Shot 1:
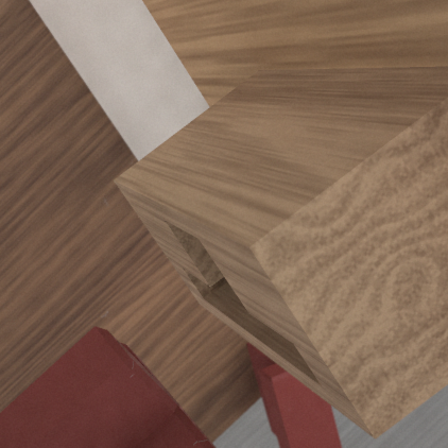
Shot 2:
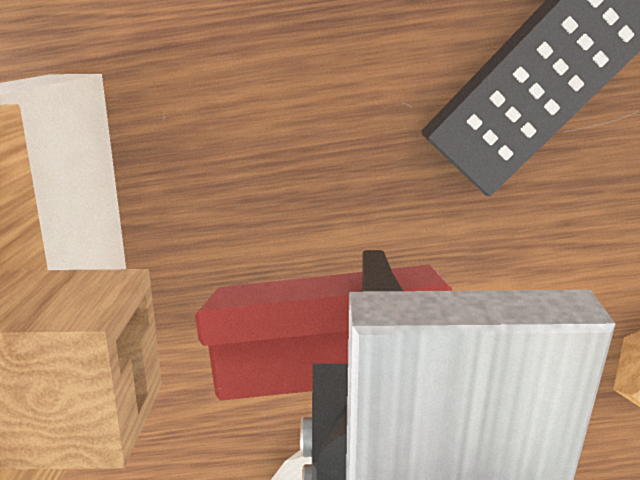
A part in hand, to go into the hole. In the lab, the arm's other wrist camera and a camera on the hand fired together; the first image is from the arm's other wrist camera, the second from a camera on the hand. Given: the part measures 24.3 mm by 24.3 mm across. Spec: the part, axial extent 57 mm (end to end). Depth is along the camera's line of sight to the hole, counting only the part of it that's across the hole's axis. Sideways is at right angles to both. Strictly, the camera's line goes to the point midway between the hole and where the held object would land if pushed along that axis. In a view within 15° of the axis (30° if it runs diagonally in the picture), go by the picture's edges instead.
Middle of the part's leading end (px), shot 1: (150, 375)
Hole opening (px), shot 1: (217, 283)
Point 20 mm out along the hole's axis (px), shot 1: (125, 353)
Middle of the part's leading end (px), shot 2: (211, 347)
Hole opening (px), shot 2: (137, 361)
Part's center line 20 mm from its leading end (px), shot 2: (292, 338)
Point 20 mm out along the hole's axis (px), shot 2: (218, 360)
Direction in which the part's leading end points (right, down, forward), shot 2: [-0.99, 0.11, 0.04]
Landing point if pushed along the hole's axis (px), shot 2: (133, 347)
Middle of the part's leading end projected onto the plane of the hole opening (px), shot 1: (239, 308)
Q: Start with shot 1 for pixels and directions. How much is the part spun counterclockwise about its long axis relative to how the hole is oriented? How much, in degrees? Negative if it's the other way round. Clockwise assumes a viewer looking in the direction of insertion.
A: -11.3
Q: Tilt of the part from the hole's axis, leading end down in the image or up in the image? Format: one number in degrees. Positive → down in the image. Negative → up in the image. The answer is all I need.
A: -4.3
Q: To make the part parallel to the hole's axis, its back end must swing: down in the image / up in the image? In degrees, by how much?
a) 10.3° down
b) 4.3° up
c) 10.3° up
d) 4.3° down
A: b
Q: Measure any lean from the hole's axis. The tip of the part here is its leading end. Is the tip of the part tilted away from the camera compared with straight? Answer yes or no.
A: no
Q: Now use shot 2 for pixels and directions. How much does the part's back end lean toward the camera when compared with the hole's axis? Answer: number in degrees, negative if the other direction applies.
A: 2.9
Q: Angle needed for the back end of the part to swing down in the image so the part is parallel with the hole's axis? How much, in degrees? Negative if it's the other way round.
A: 5.3
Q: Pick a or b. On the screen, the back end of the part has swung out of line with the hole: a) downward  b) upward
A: b
